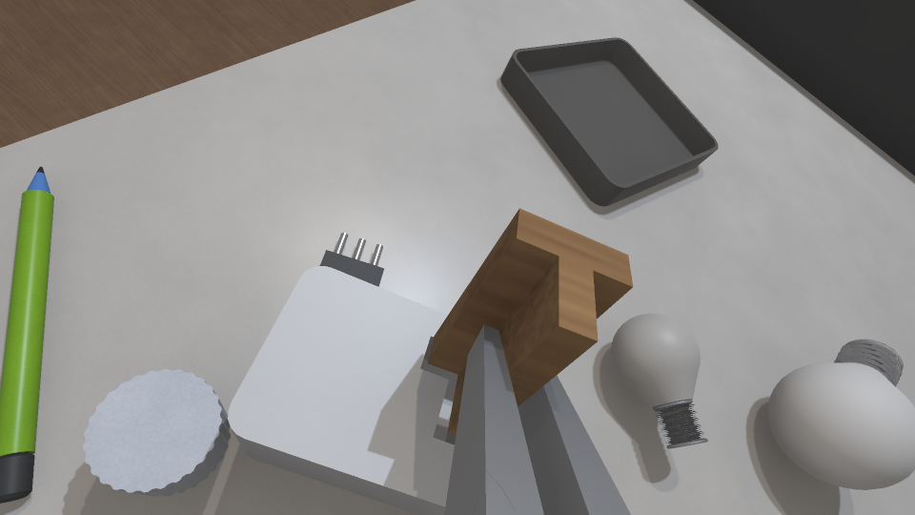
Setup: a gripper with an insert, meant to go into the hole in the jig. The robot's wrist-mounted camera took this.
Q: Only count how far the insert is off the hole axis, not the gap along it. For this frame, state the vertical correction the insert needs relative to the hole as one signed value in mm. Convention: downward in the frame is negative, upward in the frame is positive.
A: +1 mm

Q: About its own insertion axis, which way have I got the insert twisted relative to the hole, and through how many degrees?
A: Counterclockwise, through 2 degrees.

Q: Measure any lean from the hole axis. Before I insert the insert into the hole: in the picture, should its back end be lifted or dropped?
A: Dropped

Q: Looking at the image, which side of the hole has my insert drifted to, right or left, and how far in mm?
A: Left, 1 mm

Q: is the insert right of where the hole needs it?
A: no

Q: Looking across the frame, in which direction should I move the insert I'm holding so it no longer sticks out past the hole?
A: To the right.

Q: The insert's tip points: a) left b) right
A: a
